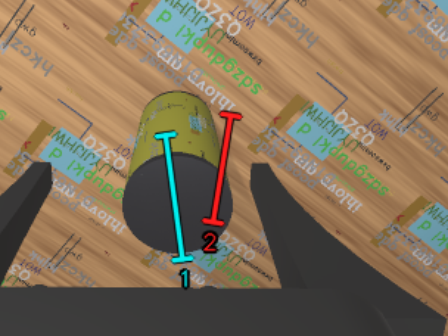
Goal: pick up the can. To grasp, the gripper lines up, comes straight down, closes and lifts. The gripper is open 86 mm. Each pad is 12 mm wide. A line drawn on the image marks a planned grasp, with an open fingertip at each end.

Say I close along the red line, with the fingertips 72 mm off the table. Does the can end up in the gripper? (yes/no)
no
